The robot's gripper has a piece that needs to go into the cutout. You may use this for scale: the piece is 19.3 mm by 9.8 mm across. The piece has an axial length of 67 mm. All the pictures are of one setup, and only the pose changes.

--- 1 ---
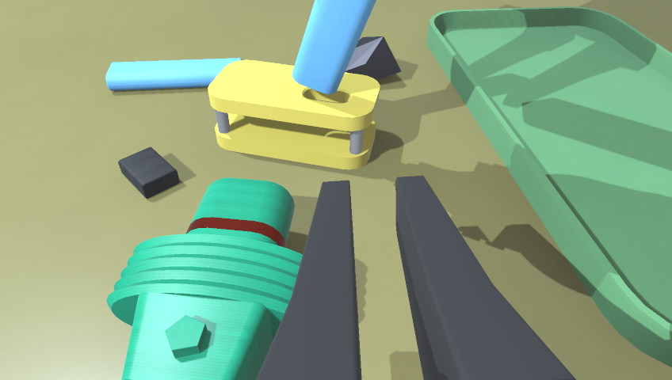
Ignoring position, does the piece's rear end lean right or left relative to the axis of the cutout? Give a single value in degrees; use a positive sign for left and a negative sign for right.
-16

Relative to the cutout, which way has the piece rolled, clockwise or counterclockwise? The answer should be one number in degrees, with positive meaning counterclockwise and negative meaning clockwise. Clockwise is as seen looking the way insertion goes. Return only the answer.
+4

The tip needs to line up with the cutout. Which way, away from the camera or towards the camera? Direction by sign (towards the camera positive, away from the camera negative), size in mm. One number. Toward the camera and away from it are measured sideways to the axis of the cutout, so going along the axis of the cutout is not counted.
+1.4

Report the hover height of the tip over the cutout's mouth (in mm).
4.9 mm

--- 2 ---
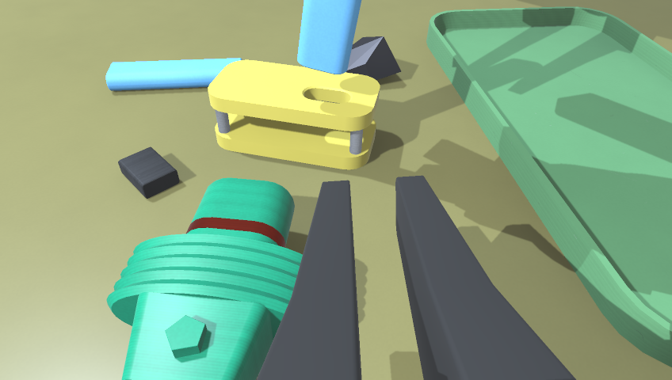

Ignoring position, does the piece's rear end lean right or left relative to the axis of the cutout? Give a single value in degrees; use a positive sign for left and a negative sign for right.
-8

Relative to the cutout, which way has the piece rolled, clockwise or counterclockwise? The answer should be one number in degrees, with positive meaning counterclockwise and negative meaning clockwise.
+2

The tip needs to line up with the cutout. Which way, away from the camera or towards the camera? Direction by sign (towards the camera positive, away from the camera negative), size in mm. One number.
-6.5

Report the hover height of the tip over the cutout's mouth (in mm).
16.2 mm

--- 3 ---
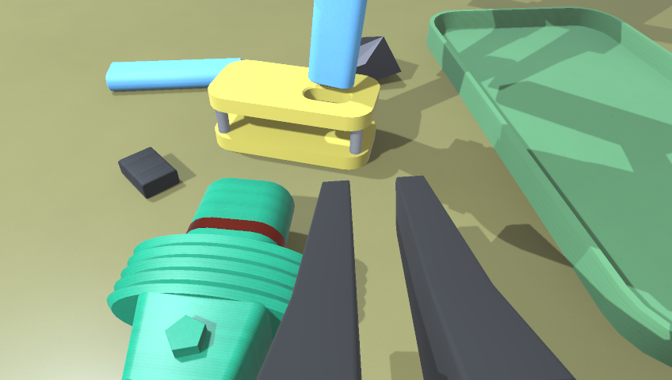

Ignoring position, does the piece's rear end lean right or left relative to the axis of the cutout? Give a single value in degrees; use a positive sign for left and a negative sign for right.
-5

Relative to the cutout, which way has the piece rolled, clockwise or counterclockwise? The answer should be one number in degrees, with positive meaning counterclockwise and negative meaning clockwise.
0

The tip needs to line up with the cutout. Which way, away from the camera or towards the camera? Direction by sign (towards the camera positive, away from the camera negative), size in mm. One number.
+4.7

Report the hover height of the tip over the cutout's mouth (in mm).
3.5 mm

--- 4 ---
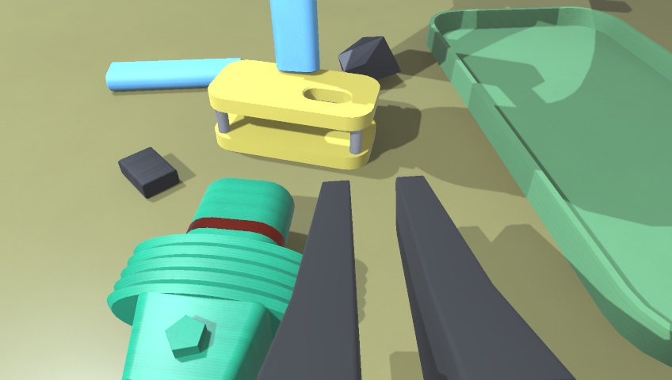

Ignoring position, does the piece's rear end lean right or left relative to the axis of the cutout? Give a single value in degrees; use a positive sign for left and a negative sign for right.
+3

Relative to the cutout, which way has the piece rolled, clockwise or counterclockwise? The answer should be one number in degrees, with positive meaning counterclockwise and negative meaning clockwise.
0

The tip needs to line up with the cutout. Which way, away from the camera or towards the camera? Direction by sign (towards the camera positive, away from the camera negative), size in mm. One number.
+19.8

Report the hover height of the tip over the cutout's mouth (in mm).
1.2 mm

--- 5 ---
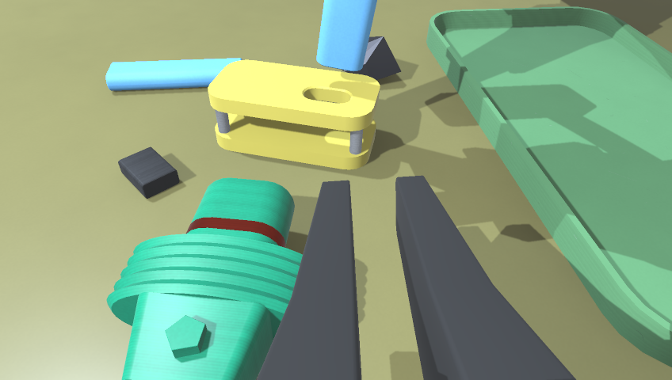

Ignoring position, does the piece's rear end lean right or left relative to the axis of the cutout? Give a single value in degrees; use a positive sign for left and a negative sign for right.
-7

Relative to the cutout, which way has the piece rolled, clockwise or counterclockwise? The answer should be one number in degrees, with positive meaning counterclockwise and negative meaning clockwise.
+8

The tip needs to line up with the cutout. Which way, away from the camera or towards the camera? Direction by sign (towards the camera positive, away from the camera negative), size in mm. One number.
+8.4

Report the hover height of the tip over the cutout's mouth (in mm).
9.5 mm

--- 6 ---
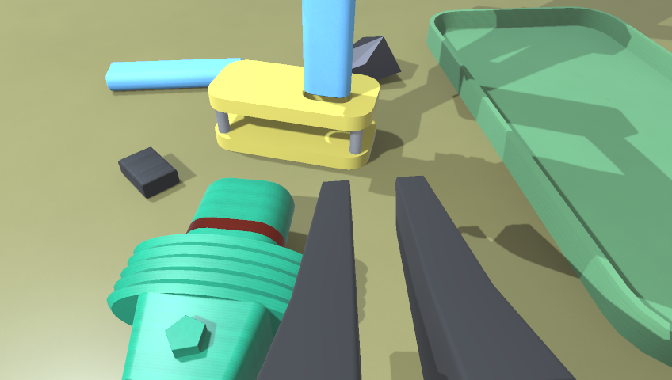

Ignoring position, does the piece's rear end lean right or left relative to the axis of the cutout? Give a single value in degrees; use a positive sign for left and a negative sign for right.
0

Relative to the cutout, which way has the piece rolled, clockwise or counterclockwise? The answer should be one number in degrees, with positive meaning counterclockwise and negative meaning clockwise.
0

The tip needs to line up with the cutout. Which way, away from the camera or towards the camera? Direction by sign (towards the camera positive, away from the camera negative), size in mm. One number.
0.0

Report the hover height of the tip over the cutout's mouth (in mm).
1.6 mm

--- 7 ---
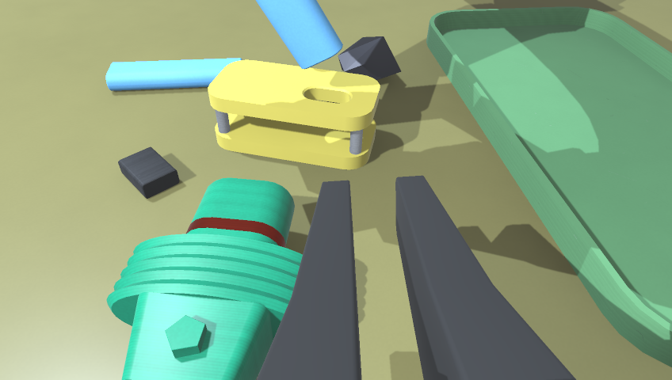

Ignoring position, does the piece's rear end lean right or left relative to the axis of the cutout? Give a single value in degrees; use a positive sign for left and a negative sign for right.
+32

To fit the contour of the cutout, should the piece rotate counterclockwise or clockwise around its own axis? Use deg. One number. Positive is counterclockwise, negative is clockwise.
+2

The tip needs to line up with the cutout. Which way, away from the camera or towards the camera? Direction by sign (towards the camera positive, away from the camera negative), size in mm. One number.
-1.6

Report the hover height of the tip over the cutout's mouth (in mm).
16.9 mm
